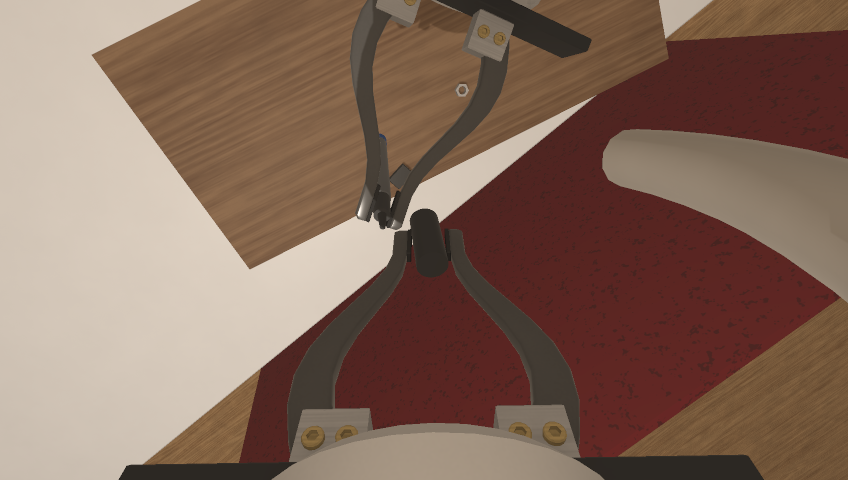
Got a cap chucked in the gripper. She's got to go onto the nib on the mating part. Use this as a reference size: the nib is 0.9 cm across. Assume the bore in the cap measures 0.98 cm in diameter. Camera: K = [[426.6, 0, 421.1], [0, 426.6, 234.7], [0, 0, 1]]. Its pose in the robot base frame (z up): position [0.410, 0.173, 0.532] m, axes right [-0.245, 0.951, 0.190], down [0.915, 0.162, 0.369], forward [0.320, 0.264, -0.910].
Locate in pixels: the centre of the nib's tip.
(382, 227)
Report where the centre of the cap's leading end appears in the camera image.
(423, 220)
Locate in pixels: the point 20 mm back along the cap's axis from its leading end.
(429, 247)
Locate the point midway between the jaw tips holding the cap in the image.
(428, 232)
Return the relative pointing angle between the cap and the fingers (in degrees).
7
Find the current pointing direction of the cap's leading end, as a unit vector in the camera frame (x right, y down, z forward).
[-0.11, -0.60, 0.80]
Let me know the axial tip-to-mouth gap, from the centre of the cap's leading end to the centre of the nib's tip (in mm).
2.8
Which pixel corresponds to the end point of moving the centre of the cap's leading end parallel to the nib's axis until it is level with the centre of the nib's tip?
(423, 216)
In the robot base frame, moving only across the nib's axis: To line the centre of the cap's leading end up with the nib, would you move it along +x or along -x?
+x
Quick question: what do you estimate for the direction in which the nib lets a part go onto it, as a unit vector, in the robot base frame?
[-0.31, 0.00, -0.95]
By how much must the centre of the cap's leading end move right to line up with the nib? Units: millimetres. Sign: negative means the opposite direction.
-18.8
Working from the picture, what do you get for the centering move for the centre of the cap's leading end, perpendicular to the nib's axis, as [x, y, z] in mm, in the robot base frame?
[9.5, -16.3, -3.1]
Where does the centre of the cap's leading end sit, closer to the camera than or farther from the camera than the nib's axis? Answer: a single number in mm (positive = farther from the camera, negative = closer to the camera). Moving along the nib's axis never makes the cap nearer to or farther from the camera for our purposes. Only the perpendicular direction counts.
-3.6
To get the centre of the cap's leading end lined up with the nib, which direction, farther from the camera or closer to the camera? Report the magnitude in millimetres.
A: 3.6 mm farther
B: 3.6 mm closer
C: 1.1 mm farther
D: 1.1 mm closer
A
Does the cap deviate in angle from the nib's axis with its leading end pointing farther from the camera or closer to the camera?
Farther
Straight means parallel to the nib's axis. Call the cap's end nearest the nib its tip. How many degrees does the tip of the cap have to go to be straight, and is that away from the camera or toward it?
3°, toward the camera
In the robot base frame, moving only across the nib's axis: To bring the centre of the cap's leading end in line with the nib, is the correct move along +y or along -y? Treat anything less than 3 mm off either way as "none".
-y
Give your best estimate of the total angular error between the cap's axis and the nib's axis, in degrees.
3
